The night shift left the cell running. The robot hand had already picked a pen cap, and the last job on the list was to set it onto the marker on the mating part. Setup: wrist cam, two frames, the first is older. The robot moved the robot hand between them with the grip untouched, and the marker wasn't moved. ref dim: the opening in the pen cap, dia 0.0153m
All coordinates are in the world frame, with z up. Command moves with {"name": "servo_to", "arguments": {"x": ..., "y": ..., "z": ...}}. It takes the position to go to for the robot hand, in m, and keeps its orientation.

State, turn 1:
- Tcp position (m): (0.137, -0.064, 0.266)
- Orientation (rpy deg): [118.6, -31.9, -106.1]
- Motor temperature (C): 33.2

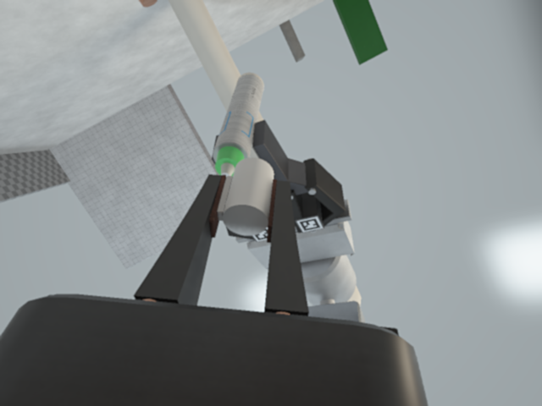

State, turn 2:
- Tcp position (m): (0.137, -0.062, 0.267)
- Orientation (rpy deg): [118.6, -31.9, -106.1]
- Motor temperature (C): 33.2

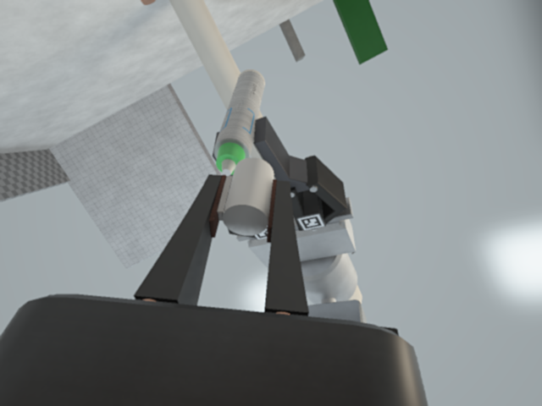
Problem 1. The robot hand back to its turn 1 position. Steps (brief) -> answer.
Now at (0.137, -0.062, 0.267)
Move by (0.000, -0.002, -0.001)
x: 0.137 + 0.000 = 0.137
y: -0.062 - 0.002 = -0.064
z: 0.267 - 0.001 = 0.266
=> {"name": "servo_to", "arguments": {"x": 0.137, "y": -0.064, "z": 0.266}}
